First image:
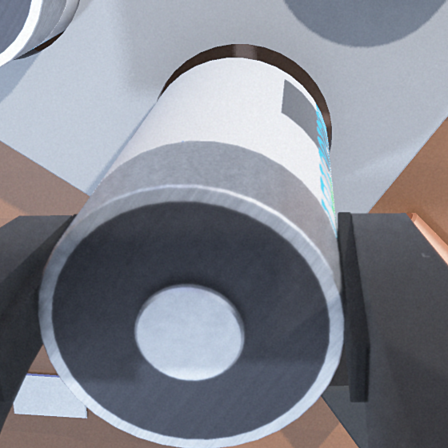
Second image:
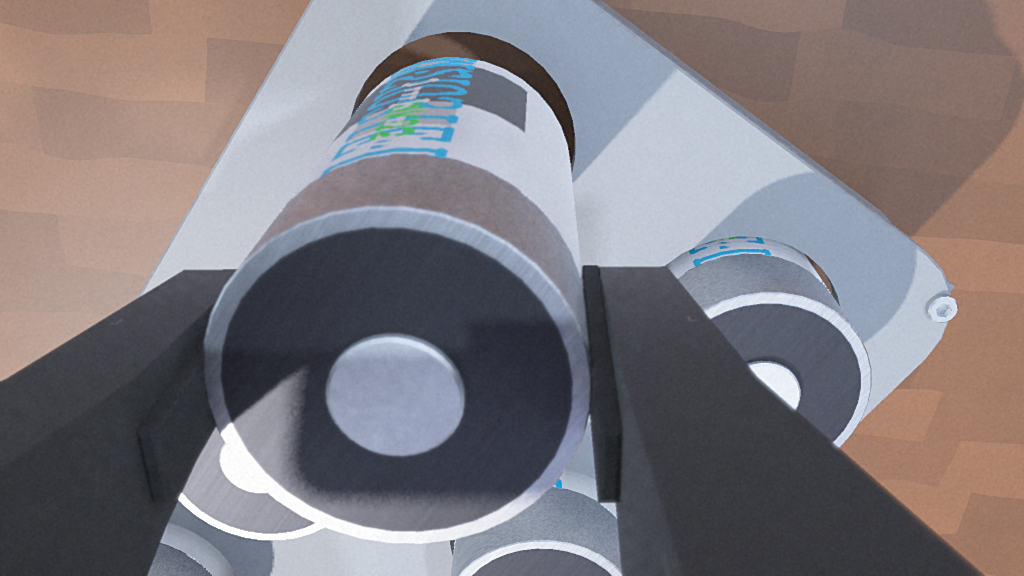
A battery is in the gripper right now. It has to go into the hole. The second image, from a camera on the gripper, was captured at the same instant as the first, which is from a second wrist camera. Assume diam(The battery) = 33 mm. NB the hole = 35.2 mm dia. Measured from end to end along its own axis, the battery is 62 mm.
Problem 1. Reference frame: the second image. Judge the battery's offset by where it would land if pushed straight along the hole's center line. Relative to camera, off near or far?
Far
